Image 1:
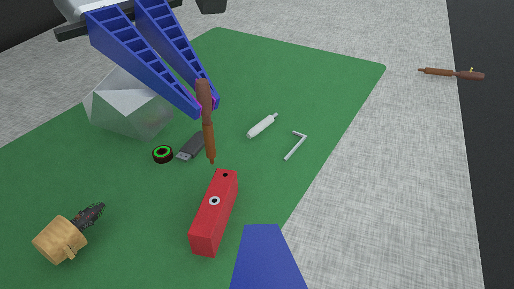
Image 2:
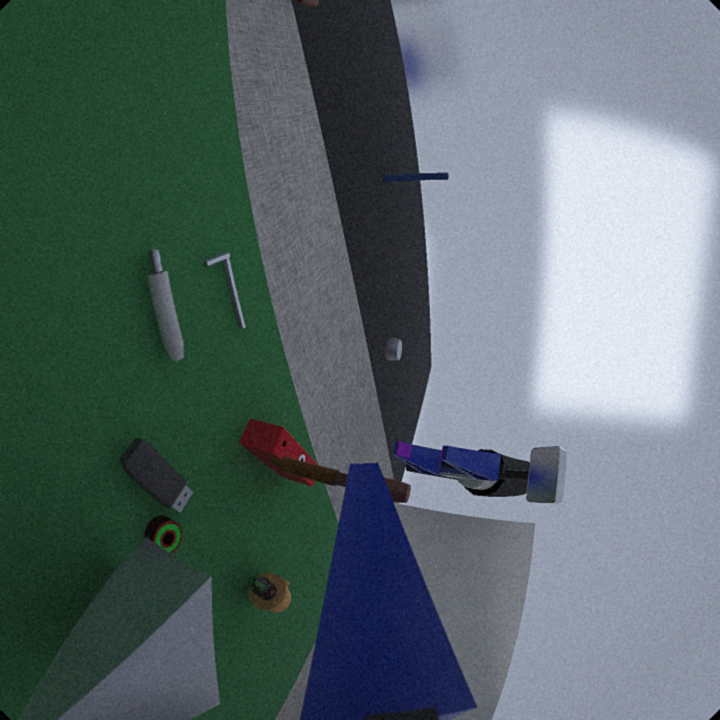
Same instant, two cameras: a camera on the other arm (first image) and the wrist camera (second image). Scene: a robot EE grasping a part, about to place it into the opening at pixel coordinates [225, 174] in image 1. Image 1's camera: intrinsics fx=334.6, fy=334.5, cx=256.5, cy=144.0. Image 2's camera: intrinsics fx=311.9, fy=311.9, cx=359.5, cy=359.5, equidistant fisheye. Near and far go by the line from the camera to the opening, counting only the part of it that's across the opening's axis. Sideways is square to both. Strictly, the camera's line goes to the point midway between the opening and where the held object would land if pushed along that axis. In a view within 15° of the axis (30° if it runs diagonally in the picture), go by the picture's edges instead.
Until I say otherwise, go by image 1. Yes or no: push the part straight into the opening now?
No. Tilt the part's rear end 3 deg toward the camera, pivoting on its tip. Move the part 0.010 m right and 0.015 m toward the camera. Then slide it straight in.
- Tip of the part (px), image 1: (212, 164)
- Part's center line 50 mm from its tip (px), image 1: (206, 116)
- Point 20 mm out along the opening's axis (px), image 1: (223, 157)
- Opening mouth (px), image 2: (284, 443)
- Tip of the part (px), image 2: (270, 459)
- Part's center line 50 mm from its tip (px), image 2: (347, 480)
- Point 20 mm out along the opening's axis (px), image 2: (312, 451)
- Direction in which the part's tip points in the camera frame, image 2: [-0.92, -0.07, 0.39]
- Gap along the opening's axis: 0.001 m
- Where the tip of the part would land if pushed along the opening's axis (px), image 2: (268, 459)
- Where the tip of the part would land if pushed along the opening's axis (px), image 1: (212, 164)
